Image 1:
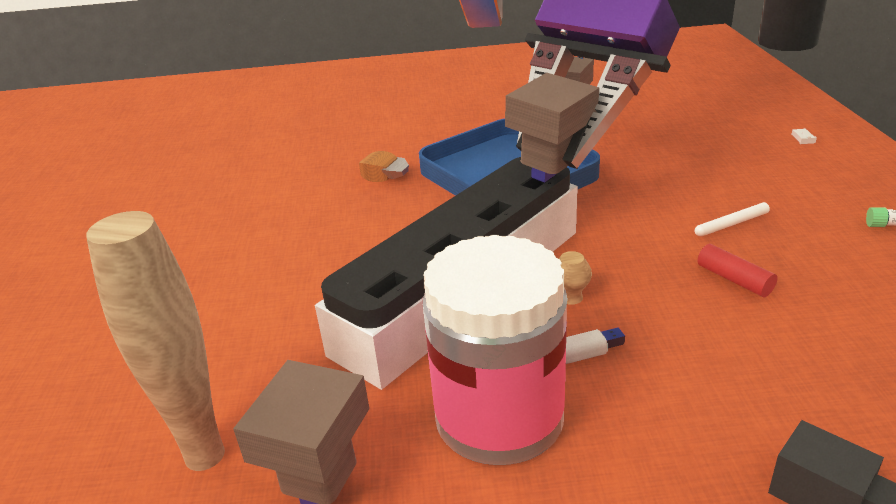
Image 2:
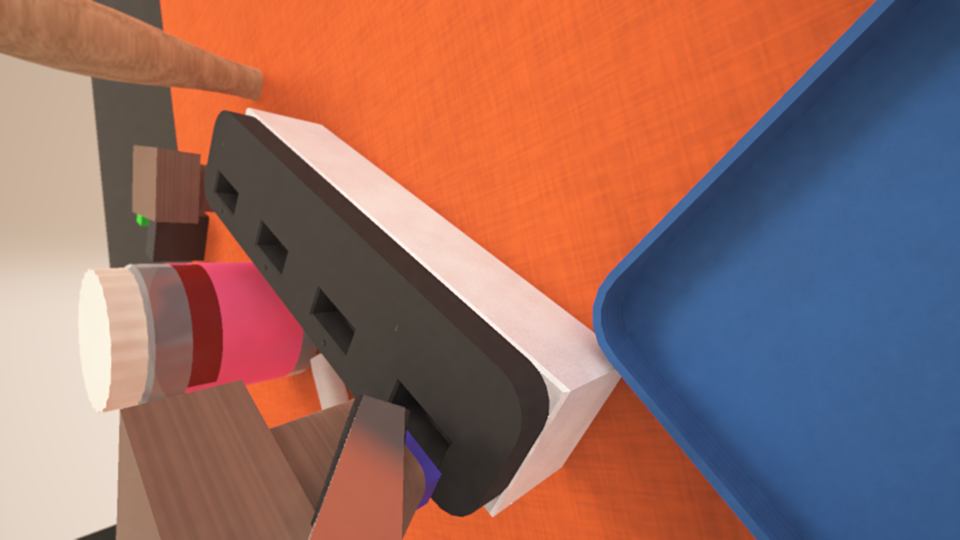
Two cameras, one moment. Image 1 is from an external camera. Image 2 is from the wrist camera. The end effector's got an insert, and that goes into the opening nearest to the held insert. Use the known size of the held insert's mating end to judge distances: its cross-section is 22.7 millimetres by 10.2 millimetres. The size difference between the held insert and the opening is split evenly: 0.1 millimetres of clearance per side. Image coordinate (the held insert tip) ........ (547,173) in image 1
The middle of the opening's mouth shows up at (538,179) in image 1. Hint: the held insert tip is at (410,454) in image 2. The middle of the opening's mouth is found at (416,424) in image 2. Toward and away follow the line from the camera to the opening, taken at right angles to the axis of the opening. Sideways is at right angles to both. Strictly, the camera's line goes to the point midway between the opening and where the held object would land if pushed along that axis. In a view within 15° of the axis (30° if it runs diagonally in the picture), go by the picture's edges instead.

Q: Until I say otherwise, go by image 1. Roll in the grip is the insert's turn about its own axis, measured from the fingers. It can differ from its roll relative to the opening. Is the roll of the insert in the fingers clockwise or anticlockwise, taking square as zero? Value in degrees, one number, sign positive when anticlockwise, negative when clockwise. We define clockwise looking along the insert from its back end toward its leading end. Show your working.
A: Across its leading end, its midline runs from (541,171) to (554,175)
Square in the fingers, that would run from (541,171) to (554,175)
So it's rolled about 0°
=> 0
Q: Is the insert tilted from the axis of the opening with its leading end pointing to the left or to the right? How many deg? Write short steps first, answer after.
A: Leading end at (547,173)
50 mm back along its center line: (552,101)
If it were straight, that would be at (548,100)
The difference has a component of 3.9 px to the right
At about 1.66 px/mm, that's 3.9 / 1.66 = 2.3 mm
Its back end leans asin(2.3 / 50) = 3° that way, so its leading end points to the left
=> left, 3°
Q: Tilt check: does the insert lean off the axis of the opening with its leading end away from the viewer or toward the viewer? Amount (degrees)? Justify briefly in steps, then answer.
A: If it were straight, the insert would be seen about 63° from end-on
It's seen about 60° from end-on
Its back end leans 63 - 60 = 3° toward the viewer, so its leading end points away from the viewer
=> away, 3°
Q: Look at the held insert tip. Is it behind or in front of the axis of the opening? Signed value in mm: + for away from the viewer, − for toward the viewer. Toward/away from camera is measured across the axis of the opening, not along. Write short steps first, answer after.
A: Image 1: leading end at (547,173), opening at (538,179)
Image 2: leading end at (410,454), opening at (416,424)
Let g be the gap along the axis, d the offset away from image 1's camera, and s the offset to the right in image 1
s ≈ 6.2 mm
In image 1 it looks 4.1 mm out along the axis: 0.88 g + 0.47 d = 4.1
In image 2 it looks 3.5 mm out along the axis: 0.78 g - 0.57 d + 0.25 s = 3.5
Solving: g = 3.7 mm, d = 1.7 mm
=> 1.7
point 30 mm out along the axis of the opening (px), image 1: (538,137)
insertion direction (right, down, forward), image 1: [0.07, 0.83, 0.55]
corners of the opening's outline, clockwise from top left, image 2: (398,382), (449,442), (435,470), (386,409)
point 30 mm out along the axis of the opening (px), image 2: (313,465)
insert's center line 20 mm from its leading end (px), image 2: (341,487)
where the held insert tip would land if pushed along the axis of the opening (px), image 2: (421,449)
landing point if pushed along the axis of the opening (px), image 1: (547,178)
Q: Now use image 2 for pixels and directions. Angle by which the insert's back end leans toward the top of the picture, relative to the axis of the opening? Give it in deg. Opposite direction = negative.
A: -1
